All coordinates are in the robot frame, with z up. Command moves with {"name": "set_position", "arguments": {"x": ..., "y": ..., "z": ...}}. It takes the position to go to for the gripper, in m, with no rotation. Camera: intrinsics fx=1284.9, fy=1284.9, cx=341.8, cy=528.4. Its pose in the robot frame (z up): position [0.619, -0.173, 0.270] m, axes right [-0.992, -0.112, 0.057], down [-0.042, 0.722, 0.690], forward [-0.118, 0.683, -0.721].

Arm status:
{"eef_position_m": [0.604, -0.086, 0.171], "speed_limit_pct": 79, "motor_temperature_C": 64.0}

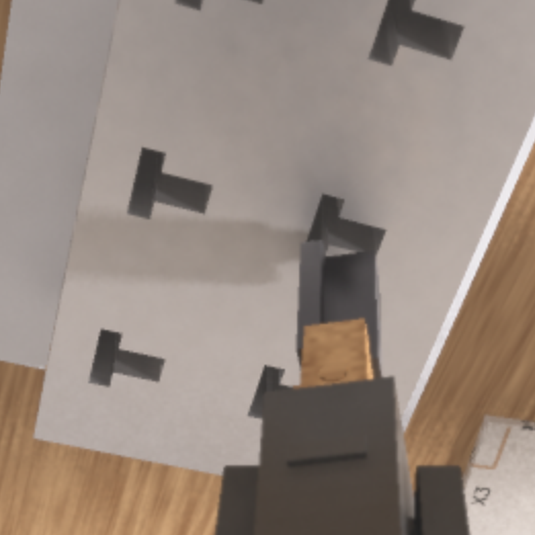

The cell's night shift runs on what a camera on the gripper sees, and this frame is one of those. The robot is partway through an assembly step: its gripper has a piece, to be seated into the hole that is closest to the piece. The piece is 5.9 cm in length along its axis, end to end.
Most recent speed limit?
79%
